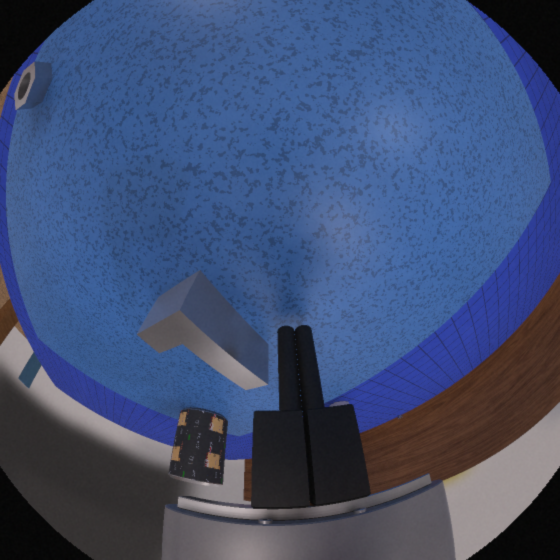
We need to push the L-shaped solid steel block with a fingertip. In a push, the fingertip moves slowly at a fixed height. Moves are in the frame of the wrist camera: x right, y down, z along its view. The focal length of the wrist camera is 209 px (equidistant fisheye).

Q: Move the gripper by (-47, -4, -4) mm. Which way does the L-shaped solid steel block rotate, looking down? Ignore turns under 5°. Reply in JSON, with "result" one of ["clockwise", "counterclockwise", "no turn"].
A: {"result": "clockwise"}

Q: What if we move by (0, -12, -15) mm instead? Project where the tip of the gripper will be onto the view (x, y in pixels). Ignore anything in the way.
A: (296, 316)
